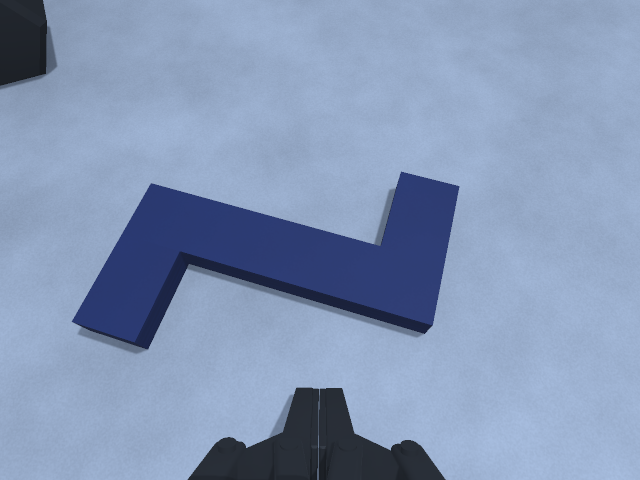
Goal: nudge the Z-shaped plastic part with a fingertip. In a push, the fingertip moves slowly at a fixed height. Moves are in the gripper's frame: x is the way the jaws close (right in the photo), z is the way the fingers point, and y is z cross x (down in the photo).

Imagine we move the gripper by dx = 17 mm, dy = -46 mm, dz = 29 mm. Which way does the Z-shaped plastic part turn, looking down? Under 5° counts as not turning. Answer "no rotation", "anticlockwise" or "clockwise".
anticlockwise

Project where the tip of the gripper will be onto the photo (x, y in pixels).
[365, 253]

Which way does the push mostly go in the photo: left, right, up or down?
up

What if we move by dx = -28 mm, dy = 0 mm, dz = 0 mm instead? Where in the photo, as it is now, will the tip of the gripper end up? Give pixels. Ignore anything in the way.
[234, 400]
